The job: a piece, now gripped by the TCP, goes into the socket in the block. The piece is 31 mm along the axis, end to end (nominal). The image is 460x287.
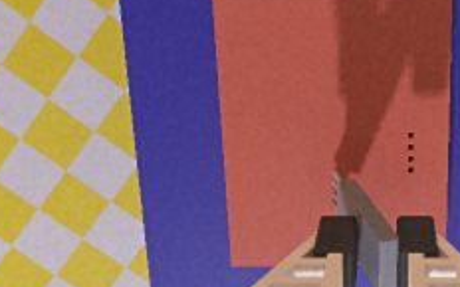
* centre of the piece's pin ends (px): (334, 188)
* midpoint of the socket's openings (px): (410, 152)
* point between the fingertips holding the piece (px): (377, 240)
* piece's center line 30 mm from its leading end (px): (386, 262)
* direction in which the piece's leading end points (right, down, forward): [-0.36, -0.44, 0.82]
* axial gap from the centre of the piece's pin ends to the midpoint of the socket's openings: 0.9 mm
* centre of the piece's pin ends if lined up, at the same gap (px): (410, 154)
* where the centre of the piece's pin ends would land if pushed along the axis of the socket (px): (334, 186)
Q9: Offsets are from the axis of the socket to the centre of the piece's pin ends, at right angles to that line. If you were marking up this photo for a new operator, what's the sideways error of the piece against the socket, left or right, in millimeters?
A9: Left, 16.1 mm
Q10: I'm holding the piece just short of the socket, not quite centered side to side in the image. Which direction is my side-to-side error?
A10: Leftward.
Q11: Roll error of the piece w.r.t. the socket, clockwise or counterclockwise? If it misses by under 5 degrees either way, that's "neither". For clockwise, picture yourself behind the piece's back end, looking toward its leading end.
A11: neither
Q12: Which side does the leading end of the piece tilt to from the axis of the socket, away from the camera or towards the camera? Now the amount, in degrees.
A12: towards, 9.2 degrees
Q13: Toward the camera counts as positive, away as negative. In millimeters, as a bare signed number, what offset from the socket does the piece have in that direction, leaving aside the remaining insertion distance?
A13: -7.0
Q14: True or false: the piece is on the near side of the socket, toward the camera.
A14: False
